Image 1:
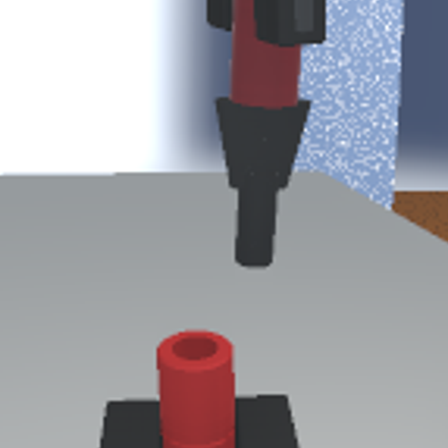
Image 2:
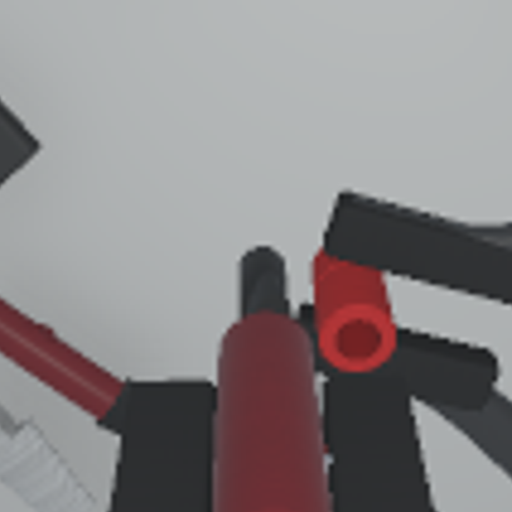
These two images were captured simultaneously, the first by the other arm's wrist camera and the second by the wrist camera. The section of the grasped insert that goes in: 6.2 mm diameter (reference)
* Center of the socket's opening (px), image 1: (194,347)
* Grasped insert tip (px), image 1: (253,260)
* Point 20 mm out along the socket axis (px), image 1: (190,217)
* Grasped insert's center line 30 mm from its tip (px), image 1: (265,75)
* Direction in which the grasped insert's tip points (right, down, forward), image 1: [-0.03, 0.96, 0.29]
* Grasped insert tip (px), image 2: (262,267)
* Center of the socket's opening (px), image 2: (358,340)
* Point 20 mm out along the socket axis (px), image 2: (370,416)
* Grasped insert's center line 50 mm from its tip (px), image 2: (269,465)
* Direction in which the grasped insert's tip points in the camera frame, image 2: [-0.01, -0.18, 0.98]
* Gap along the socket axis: 5.6 mm
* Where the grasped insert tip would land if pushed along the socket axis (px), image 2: (261,249)
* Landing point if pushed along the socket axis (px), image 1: (253,291)
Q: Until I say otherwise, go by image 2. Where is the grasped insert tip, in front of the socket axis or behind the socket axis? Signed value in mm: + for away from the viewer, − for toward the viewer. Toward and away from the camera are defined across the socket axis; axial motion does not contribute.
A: -15.7
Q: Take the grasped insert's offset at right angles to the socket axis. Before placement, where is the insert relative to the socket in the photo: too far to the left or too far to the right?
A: It's too far to the left.
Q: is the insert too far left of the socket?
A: yes
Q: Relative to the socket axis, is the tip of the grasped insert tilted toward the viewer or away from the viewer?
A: Away
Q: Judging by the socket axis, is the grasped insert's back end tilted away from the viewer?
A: No
